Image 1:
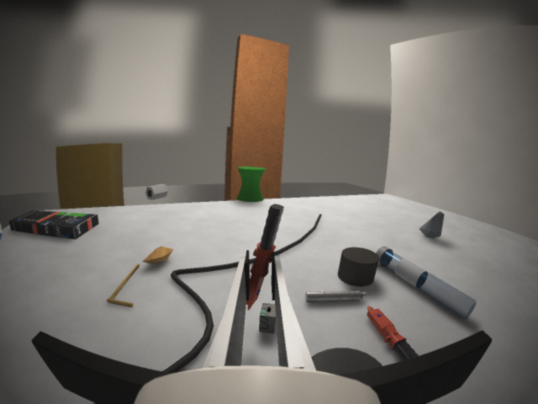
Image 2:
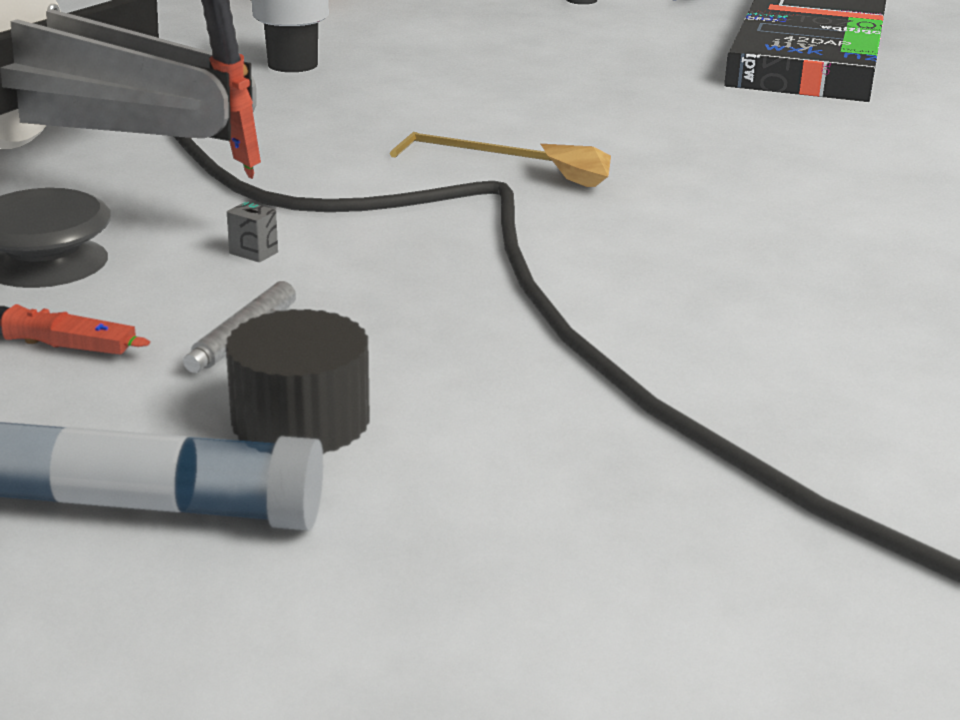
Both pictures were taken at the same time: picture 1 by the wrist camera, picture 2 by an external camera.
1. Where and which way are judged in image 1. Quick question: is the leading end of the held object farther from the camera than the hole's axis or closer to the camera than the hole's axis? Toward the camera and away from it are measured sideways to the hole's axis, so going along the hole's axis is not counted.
closer
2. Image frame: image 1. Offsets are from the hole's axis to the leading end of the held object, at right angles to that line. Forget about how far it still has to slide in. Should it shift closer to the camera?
No
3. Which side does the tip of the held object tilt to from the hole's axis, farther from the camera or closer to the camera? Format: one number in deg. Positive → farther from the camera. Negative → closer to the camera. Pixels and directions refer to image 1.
1.0
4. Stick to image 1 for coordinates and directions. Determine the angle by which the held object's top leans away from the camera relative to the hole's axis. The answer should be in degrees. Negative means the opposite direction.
-1.0
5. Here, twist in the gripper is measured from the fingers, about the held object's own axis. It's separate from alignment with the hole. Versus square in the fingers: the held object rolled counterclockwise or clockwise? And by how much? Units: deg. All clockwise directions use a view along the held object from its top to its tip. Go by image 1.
clockwise, 21.9°
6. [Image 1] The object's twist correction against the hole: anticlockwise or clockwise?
The twist correction is anticlockwise.
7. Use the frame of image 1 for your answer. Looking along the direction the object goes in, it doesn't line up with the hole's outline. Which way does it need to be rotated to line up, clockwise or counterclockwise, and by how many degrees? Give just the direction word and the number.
counterclockwise 13.3
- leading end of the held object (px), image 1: (248, 309)
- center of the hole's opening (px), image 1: (269, 309)
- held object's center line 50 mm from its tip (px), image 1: (271, 227)
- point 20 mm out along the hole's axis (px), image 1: (271, 281)
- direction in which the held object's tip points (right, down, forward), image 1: [-0.25, 0.94, 0.24]
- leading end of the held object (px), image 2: (250, 177)
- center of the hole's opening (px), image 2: (251, 210)
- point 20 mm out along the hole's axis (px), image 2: (247, 148)
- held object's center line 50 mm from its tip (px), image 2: (220, 27)
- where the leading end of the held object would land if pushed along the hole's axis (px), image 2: (251, 193)
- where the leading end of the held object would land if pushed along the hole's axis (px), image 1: (248, 316)
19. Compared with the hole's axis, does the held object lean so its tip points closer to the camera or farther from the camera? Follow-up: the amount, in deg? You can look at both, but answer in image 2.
farther, 8.5°
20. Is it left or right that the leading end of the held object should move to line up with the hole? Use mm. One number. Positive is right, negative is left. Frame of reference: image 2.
-0.4
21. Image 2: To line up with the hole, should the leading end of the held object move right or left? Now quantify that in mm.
left, 0.4 mm
